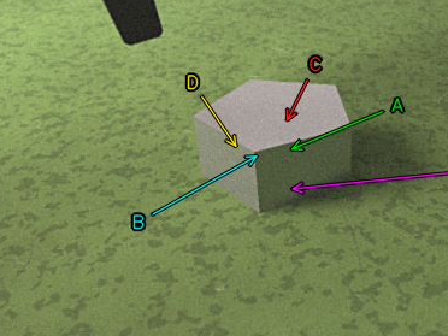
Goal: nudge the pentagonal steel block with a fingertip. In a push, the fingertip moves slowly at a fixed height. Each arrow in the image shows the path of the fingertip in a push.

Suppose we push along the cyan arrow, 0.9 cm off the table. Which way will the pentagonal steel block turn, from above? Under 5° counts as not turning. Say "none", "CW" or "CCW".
none
